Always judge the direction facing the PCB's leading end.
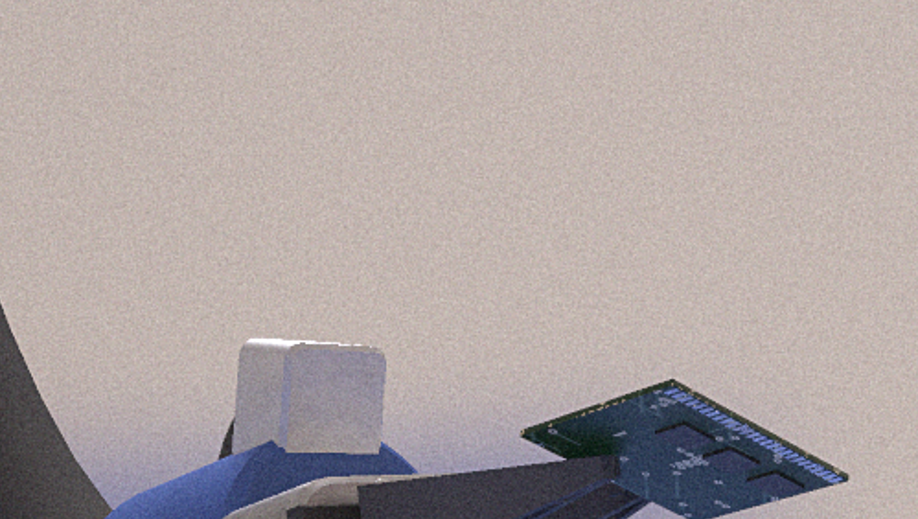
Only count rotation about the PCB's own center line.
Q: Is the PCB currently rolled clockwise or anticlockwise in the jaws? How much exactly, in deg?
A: clockwise, 23 degrees
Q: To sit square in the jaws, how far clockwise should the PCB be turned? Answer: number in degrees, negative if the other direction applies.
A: -23
